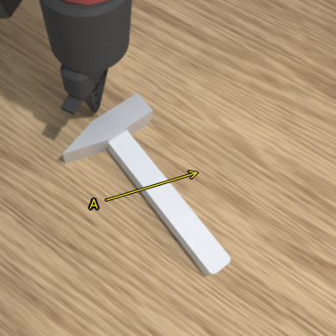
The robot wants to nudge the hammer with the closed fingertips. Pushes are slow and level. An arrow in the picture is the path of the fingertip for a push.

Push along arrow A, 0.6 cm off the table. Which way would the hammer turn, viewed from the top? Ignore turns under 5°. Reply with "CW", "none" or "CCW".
CCW
